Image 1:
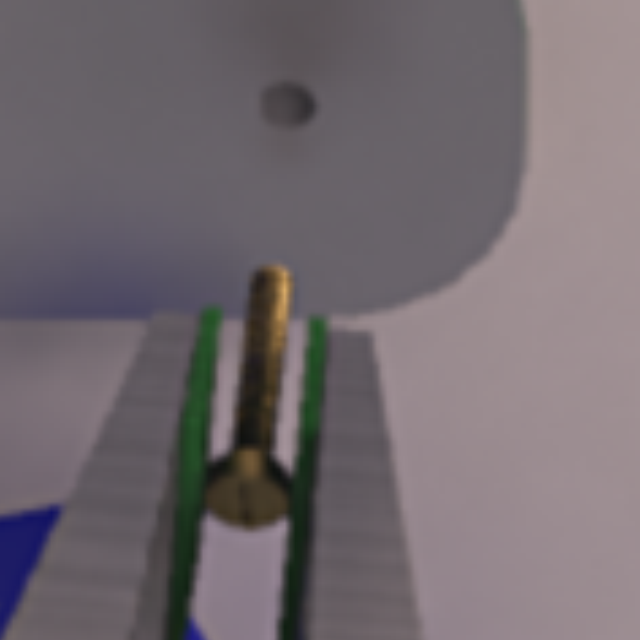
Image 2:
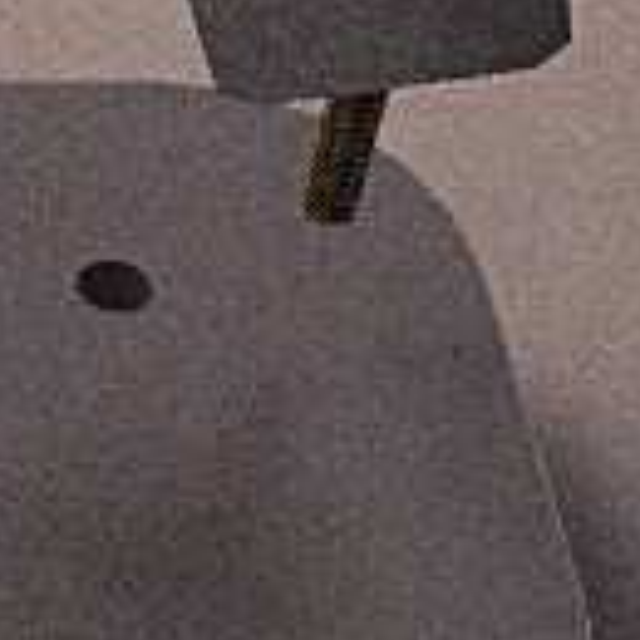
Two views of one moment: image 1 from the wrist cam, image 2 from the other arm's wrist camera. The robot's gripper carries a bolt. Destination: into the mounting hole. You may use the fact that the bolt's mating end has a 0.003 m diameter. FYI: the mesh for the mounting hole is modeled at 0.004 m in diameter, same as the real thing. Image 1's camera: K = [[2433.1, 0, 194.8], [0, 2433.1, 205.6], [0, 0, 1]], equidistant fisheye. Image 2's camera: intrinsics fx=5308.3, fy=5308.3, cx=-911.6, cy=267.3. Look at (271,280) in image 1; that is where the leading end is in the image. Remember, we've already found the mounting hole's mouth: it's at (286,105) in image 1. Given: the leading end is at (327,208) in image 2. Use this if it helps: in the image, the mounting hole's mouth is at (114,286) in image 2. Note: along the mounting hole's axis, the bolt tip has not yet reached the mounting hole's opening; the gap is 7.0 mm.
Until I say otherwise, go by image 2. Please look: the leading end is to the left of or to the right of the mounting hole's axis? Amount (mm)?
Right, 10 mm

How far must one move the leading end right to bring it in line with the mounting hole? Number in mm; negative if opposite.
-10
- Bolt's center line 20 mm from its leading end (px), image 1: (247,493)
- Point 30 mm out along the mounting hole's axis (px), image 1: (250,418)
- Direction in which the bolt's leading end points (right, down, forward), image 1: [0.10, -0.65, 0.76]
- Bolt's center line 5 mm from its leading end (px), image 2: (346,137)
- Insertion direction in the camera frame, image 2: [-0.04, 0.72, 0.70]
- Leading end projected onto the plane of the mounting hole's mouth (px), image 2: (300,305)
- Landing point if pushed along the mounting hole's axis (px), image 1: (279,214)
